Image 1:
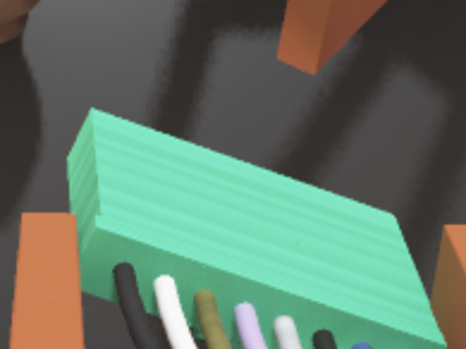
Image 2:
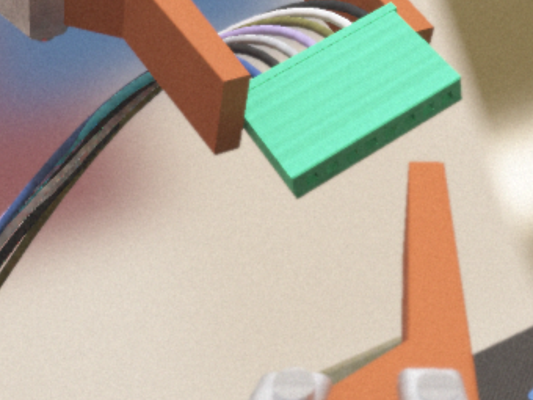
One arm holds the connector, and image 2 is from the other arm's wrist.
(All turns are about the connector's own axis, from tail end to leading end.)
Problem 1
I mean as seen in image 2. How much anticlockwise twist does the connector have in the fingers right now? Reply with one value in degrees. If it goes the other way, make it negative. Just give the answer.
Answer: 20
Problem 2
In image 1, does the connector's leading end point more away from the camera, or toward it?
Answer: Away
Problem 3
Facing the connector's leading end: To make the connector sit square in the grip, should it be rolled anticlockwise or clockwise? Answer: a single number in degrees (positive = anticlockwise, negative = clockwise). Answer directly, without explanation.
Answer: -20
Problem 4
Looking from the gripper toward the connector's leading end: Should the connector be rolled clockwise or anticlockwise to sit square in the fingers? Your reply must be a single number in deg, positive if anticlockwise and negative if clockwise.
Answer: 20
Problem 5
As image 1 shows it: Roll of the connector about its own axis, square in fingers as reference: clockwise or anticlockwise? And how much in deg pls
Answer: Clockwise, 20 deg
